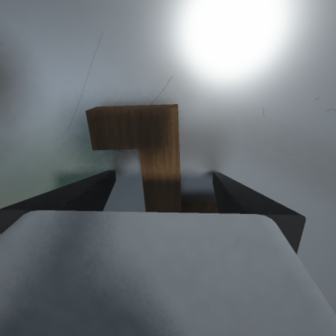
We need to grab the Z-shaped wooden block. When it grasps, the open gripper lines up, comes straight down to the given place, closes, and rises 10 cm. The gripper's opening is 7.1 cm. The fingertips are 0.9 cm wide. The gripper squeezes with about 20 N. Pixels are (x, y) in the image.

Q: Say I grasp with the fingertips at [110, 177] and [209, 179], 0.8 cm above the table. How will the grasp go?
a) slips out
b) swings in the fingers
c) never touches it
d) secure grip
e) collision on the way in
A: d
